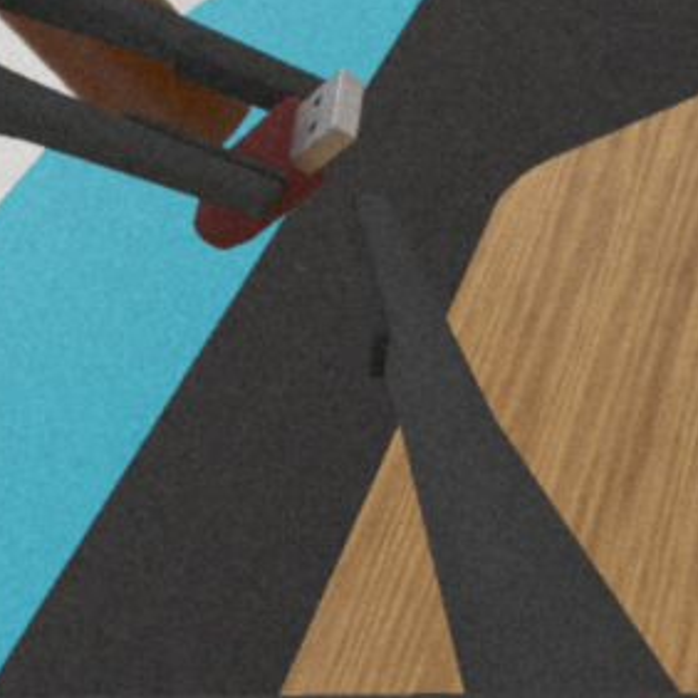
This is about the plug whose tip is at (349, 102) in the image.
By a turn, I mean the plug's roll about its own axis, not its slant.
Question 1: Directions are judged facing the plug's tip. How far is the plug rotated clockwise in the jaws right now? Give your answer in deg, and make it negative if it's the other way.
-18
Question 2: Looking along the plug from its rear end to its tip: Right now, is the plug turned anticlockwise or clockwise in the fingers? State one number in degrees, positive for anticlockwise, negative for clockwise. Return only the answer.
-18
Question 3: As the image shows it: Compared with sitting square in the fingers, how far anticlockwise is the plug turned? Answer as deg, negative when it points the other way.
18
